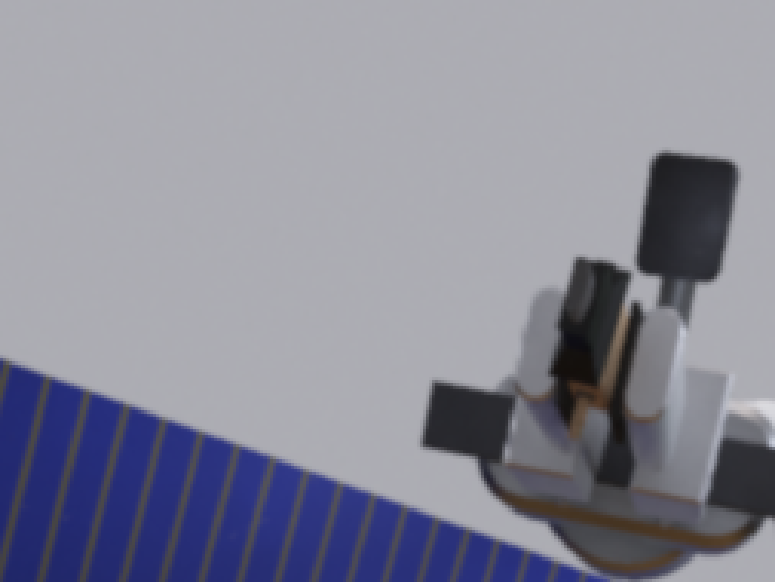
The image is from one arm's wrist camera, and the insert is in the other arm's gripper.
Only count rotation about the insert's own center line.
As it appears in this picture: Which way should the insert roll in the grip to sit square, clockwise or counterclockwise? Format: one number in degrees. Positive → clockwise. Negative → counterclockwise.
-4.0
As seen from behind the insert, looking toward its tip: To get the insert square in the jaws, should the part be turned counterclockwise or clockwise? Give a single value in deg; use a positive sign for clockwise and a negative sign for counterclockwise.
4.0
